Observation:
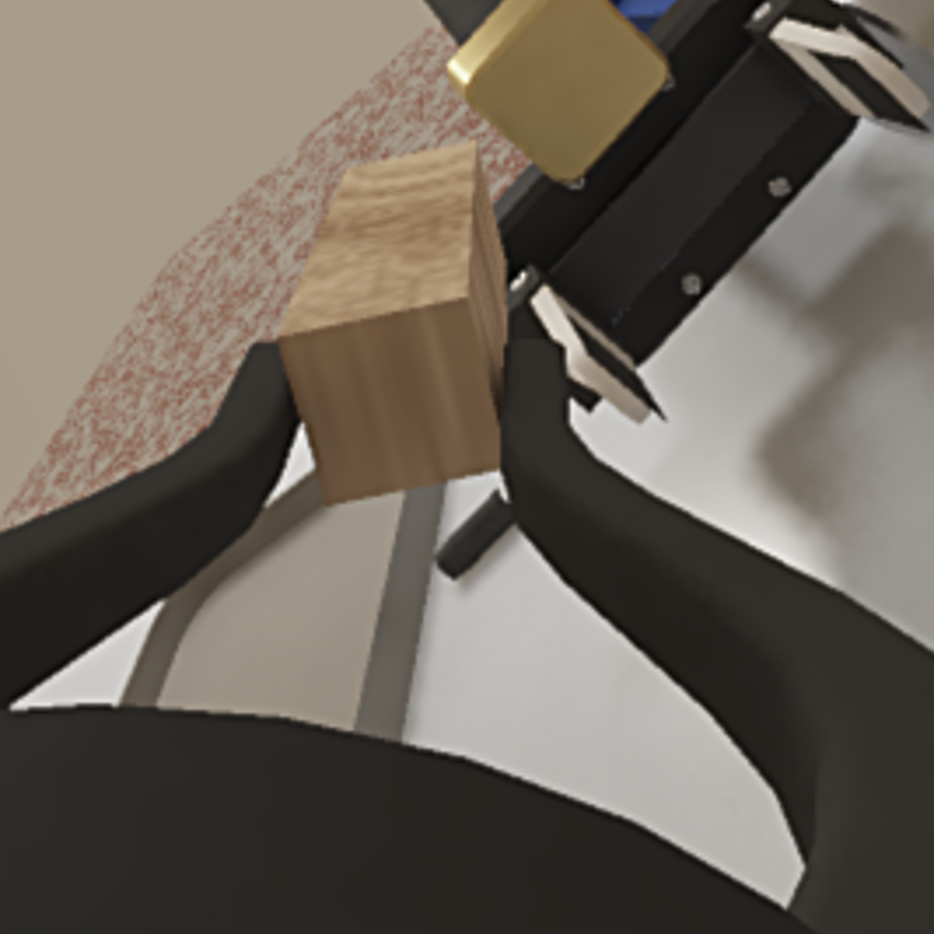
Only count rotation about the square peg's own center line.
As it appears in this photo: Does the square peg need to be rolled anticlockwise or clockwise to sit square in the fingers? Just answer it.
clockwise
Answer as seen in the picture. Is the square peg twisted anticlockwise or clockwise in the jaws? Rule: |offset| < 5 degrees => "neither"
anticlockwise
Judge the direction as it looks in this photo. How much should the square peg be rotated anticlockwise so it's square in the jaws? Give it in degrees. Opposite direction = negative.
-12
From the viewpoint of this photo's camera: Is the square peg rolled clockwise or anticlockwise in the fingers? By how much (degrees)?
anticlockwise, 12 degrees
